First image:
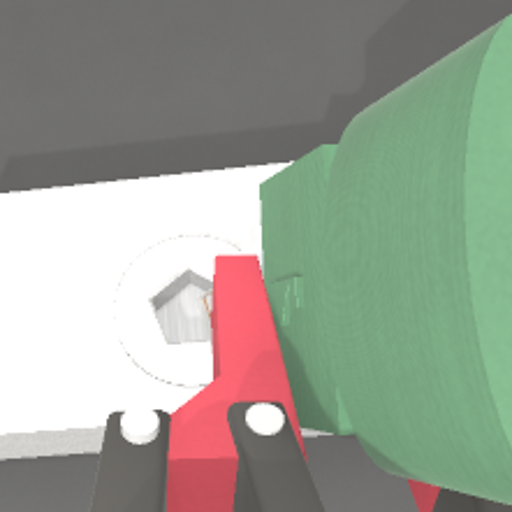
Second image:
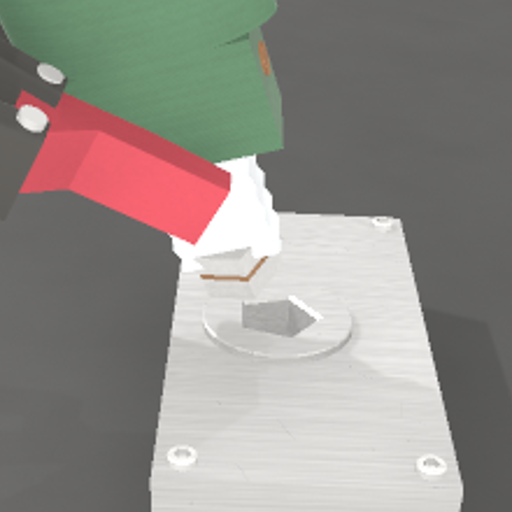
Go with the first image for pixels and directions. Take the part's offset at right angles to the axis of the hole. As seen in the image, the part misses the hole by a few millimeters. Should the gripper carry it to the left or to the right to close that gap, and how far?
To the left, 9.1 mm
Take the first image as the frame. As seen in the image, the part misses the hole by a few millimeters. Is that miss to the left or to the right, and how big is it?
To the right, 9.1 mm
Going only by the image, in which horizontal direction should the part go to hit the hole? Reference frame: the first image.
Leftward
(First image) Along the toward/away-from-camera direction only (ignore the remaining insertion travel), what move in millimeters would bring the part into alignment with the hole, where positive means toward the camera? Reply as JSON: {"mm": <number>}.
{"mm": -8.2}
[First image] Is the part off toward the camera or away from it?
toward
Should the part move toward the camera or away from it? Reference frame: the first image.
away
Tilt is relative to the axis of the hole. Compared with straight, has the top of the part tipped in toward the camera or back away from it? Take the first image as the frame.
It has tipped 18 degrees in toward the camera.
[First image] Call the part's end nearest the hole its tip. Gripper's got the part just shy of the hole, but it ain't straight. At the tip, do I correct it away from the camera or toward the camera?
Toward
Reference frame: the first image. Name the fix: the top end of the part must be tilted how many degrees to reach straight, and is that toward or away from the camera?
18 degrees away from the camera
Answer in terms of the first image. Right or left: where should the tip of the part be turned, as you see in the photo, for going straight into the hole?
right
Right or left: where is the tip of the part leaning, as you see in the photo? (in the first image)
left
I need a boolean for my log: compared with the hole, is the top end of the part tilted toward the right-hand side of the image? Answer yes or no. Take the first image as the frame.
yes
